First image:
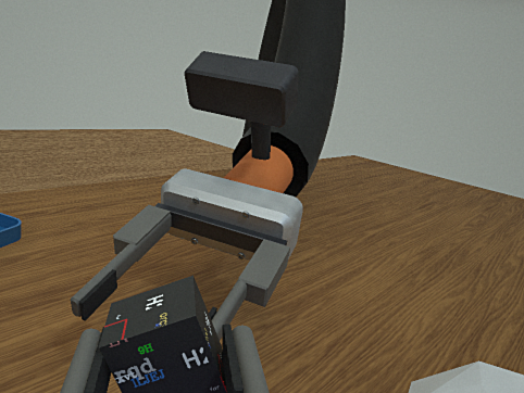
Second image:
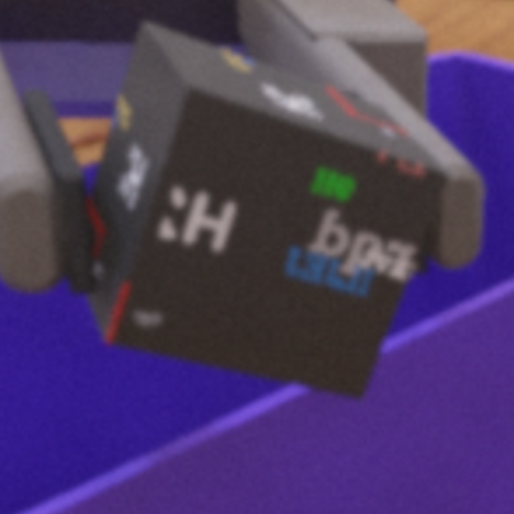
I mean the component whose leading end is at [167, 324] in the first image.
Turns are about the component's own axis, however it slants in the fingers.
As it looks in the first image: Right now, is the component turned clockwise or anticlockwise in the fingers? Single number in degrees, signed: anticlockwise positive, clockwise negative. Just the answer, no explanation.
20

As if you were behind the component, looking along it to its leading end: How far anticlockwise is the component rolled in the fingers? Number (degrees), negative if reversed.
20

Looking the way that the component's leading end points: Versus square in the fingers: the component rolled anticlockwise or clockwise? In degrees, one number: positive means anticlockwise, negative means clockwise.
20

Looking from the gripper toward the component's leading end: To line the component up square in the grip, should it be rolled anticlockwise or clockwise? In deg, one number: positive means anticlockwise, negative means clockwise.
-20
